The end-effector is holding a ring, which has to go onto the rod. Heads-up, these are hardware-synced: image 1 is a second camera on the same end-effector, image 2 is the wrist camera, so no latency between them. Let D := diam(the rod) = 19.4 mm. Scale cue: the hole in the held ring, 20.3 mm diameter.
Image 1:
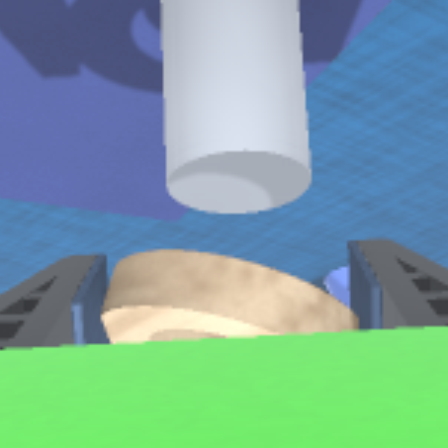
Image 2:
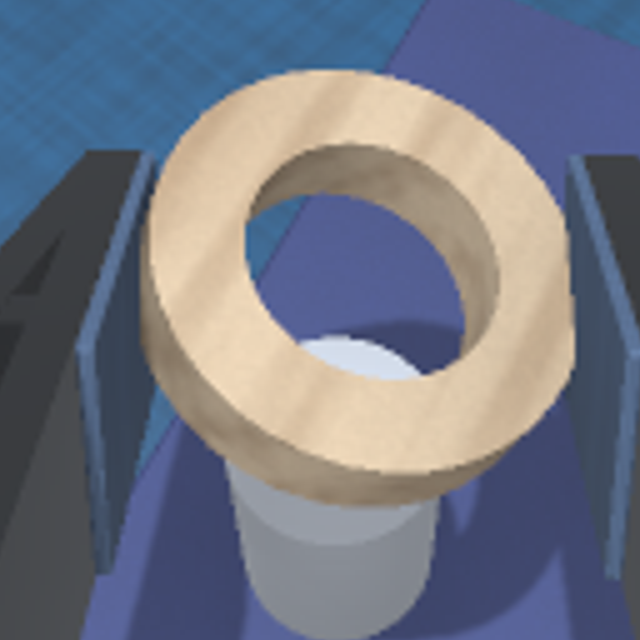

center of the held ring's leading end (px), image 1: (238, 305)
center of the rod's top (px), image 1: (239, 183)
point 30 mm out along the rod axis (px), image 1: (250, 399)
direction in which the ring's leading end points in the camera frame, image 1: [0.25, -0.91, 0.33]
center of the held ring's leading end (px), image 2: (345, 302)
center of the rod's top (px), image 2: (334, 437)
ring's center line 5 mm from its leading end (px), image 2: (363, 273)
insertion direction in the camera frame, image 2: [0.00, 0.53, 0.85]
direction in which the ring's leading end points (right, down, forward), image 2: [-0.29, 0.50, 0.81]
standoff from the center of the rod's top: 15.4 mm
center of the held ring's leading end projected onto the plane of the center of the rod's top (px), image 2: (346, 384)
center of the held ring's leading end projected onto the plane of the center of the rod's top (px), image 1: (233, 199)
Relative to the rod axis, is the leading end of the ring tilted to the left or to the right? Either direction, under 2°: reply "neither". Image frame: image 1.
right
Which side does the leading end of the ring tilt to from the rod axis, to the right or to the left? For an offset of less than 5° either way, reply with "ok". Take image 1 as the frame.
right
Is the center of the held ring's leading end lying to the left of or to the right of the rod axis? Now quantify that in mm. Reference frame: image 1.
0.9 mm left
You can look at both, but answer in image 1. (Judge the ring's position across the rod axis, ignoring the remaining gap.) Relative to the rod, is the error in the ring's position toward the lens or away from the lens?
Away from the lens
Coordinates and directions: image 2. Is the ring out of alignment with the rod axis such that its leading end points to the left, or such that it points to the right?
left
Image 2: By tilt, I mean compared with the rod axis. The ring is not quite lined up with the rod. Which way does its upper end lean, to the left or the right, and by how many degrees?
To the right, 17.1°
